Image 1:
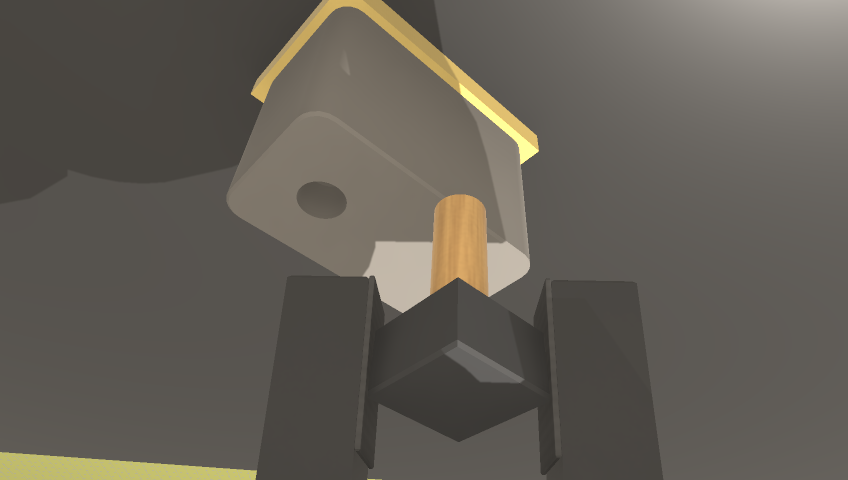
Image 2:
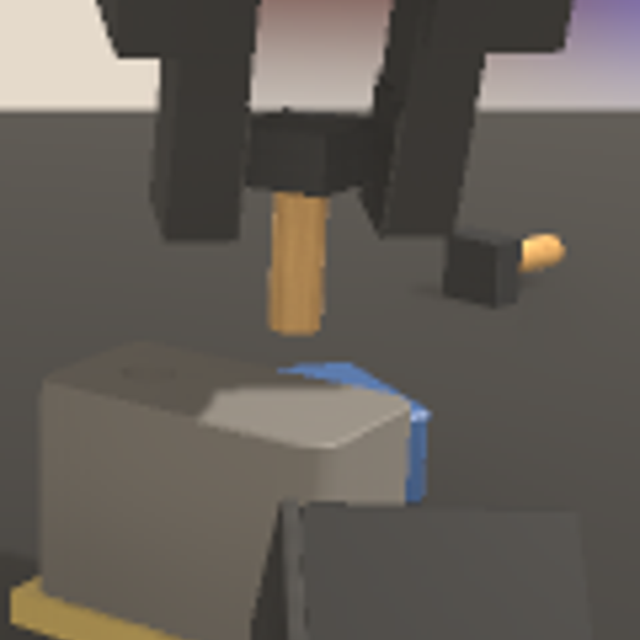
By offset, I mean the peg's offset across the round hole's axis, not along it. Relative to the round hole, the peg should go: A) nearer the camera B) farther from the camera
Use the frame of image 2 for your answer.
A

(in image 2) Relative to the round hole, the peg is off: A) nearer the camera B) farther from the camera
B

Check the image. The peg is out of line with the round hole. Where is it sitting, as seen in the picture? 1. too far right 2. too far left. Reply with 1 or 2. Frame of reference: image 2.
1

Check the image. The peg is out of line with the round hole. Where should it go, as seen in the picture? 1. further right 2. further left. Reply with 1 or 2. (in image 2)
2

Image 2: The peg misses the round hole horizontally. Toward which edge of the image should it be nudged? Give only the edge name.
left
